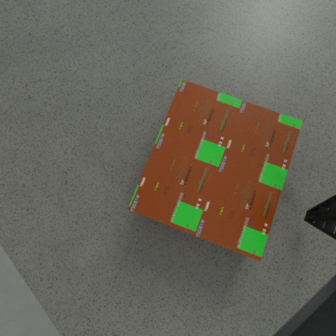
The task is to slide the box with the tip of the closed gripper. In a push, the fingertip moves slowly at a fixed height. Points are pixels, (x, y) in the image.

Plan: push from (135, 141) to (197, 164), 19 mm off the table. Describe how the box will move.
It slides along with almost no turn.
